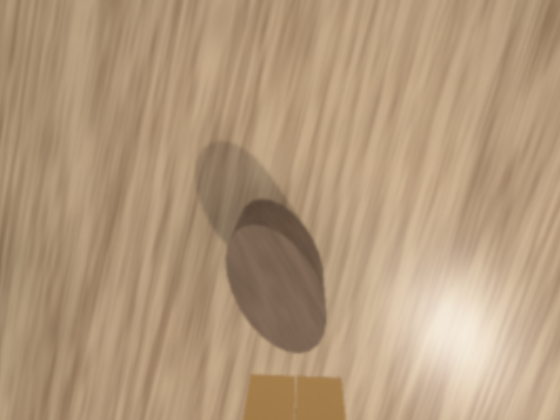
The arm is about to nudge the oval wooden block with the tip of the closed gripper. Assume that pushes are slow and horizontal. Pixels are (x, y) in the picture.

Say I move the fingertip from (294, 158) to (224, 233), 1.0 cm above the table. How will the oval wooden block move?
It slides, and turns counterclockwise by about 35° (seen from above).
